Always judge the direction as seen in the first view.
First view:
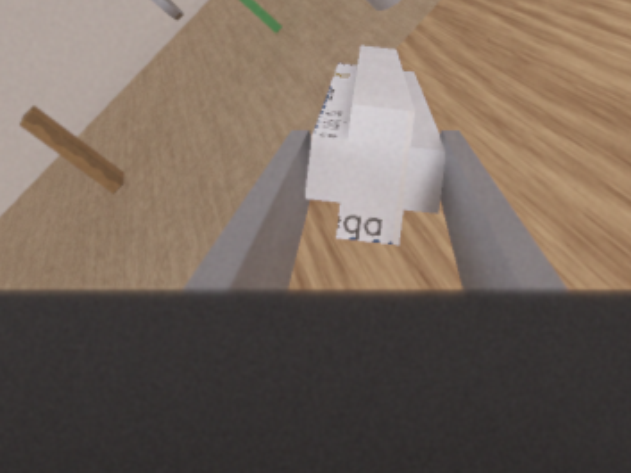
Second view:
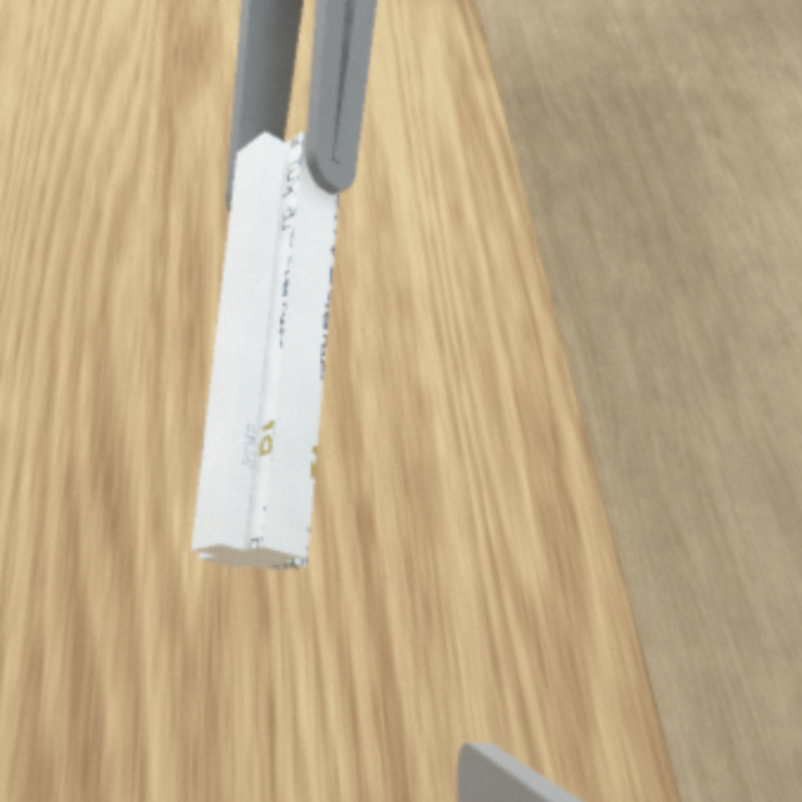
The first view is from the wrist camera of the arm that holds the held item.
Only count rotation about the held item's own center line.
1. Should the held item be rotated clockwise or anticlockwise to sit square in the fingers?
anticlockwise
